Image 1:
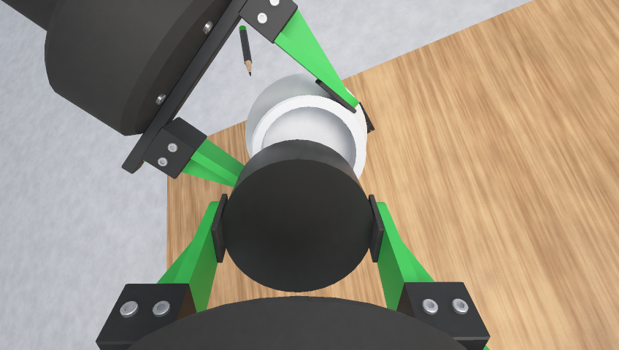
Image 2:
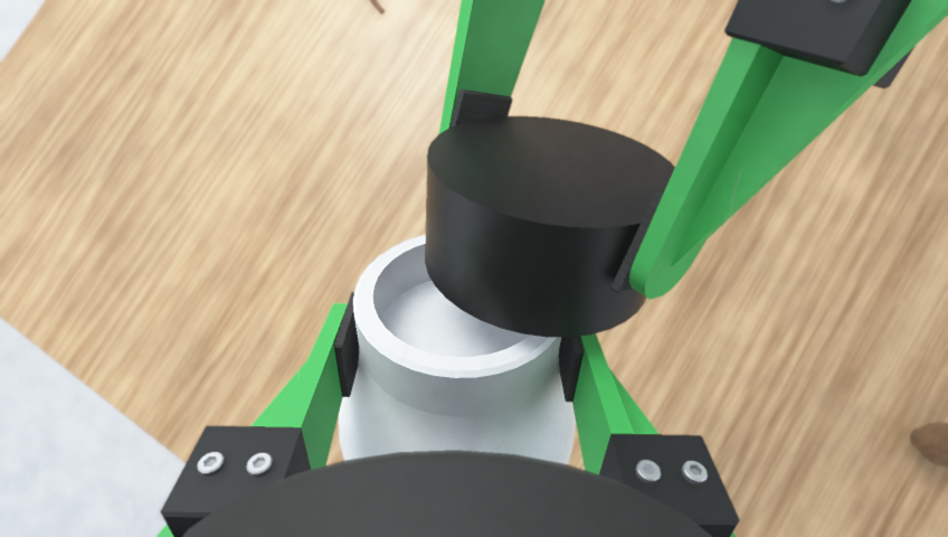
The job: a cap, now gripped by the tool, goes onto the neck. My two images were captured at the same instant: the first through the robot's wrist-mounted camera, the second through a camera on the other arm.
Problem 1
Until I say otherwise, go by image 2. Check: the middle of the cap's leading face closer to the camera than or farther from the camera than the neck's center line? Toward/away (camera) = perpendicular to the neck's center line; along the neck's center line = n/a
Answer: farther

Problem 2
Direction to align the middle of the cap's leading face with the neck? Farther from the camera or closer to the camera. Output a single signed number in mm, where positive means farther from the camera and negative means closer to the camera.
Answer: -10.5

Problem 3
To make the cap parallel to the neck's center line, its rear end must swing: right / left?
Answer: left

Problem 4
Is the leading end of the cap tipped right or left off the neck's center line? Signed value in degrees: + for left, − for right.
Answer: +2

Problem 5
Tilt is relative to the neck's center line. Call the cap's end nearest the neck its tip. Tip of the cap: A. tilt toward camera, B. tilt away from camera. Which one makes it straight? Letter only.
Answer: B
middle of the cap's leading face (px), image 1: (297, 200)
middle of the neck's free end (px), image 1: (308, 155)
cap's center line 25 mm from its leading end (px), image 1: (298, 227)
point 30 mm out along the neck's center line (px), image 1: (310, 174)
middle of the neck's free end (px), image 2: (461, 290)
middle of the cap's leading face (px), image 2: (535, 260)
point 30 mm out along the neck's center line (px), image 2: (463, 184)
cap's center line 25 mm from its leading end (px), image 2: (552, 171)
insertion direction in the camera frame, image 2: [-0.04, 0.78, 0.63]
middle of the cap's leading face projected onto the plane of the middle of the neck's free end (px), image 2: (534, 269)
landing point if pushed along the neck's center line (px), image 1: (297, 197)

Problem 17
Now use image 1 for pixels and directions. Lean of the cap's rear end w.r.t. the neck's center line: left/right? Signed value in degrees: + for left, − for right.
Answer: -1
